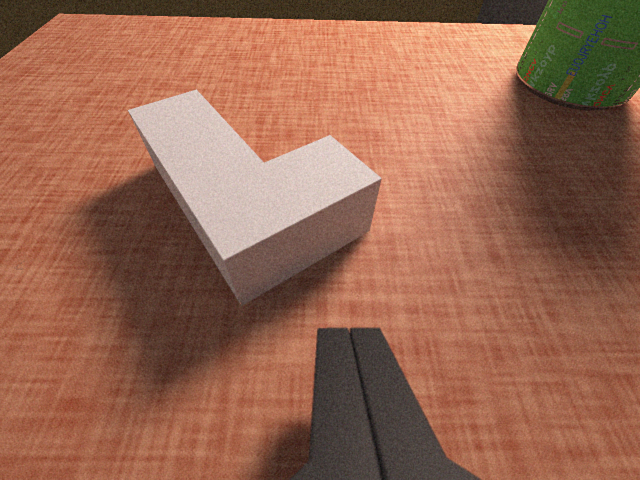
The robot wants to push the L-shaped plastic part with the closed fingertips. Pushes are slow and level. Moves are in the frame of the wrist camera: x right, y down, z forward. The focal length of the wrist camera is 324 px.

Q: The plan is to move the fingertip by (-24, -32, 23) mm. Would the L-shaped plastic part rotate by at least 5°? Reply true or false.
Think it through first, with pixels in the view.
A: The push goes from (348, 351) to (271, 236).
In the view, it goes mostly up.
The center of mass is at (241, 188).
The push's line passes through the center of mass.
Pushing up, through the center of mass, slides it with almost no turn.
Answer: false
